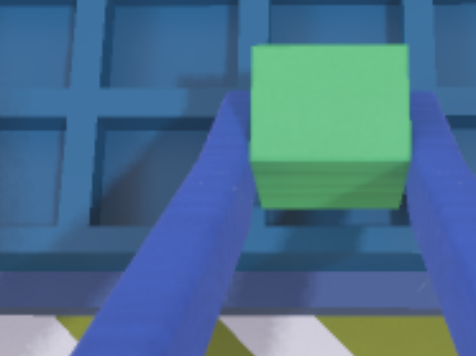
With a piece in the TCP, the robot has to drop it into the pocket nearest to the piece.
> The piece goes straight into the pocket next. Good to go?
No. Move the piece 1.3 mm right. Then push it straight in.
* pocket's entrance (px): [337, 170]
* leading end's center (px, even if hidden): [330, 158]
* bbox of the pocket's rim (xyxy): [264, 115, 410, 226]
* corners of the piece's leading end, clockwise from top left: [266, 111], [394, 111], [396, 206], [264, 206]
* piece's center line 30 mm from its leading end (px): [330, 106]
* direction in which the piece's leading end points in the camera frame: [0.03, 0.35, 0.94]
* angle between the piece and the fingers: 42°
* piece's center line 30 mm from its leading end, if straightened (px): [330, 106]
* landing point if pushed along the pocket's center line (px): [330, 173]
